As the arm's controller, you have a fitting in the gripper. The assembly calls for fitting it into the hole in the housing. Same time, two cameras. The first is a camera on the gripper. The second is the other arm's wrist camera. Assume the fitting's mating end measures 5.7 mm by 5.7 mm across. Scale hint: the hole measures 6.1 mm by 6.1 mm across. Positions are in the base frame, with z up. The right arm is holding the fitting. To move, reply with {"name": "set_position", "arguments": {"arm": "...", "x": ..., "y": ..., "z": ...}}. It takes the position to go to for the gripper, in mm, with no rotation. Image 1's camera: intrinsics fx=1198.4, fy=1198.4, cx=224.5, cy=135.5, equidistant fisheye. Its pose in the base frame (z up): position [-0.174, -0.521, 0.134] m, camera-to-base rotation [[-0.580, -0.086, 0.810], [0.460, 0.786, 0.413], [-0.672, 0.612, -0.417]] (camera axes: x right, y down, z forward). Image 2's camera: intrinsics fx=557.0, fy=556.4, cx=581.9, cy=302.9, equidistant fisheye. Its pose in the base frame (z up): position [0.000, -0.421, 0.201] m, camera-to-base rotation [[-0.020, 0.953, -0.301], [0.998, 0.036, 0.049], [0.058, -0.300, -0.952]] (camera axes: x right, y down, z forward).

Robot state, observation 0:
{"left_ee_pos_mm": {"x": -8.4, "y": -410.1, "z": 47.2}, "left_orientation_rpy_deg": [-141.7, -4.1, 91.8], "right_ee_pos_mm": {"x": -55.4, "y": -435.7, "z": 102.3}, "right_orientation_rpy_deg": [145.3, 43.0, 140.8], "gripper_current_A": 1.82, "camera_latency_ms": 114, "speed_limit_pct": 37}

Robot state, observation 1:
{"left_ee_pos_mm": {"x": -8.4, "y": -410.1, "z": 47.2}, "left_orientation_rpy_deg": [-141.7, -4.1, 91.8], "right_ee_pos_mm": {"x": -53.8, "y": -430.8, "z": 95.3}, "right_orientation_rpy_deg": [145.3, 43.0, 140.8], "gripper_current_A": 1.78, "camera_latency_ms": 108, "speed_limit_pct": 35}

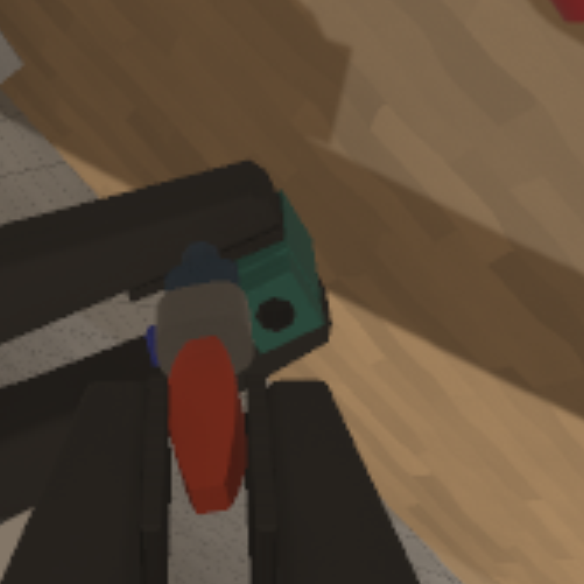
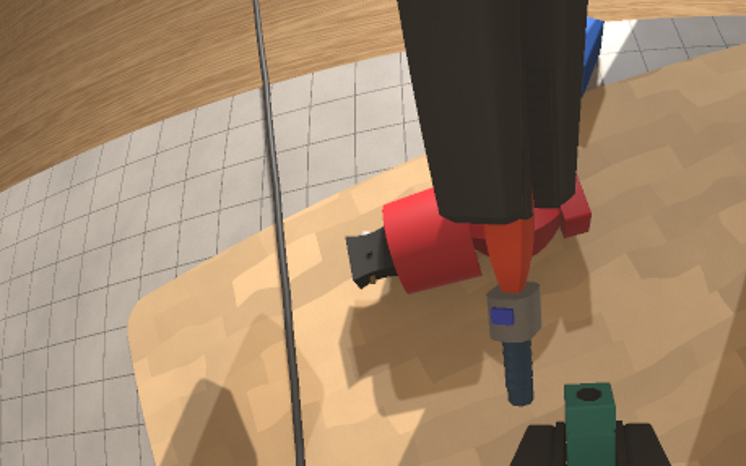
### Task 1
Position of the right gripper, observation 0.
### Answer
{"x": -55.4, "y": -435.7, "z": 102.3}
